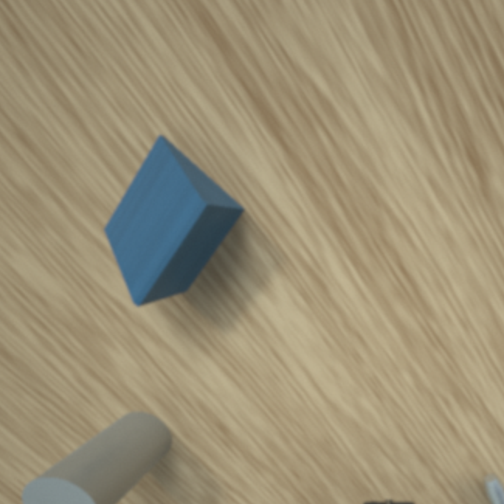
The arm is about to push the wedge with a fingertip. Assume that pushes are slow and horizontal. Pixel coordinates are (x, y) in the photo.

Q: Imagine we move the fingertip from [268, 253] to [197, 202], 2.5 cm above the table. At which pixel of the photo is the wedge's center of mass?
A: [171, 228]

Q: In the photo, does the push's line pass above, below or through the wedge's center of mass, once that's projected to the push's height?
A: Above it

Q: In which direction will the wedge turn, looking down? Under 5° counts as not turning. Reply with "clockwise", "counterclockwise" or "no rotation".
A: counterclockwise
